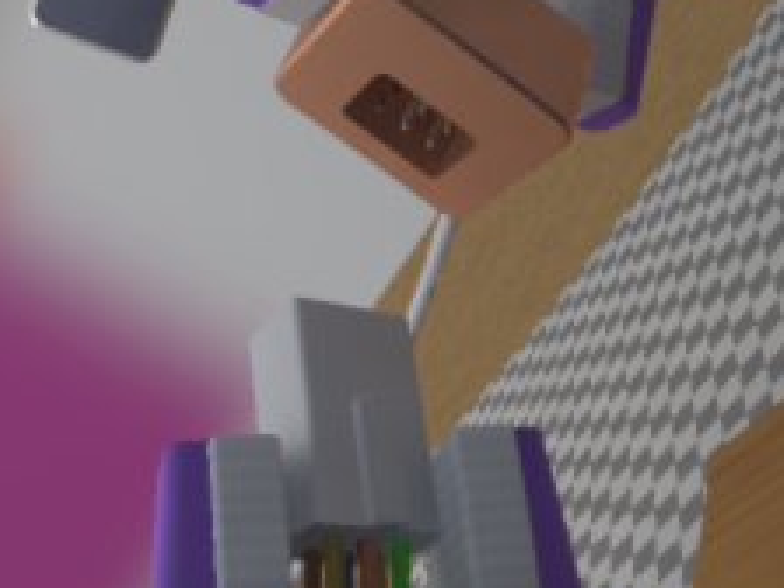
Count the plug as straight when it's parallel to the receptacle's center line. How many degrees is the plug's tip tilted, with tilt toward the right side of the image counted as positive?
-29°

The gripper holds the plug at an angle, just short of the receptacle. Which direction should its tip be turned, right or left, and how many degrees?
Right, 29 degrees

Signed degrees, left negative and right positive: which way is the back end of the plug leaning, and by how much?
+29°

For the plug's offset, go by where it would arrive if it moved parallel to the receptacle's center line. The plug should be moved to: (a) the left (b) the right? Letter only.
a

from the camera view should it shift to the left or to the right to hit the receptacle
to the left

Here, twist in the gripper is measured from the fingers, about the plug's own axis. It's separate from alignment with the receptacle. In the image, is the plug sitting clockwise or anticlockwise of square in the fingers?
clockwise

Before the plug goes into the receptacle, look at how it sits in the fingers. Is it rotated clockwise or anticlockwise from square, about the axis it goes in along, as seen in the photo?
It's rotated clockwise from square.

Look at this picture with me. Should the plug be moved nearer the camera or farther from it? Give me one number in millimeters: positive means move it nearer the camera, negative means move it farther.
-2.1 mm
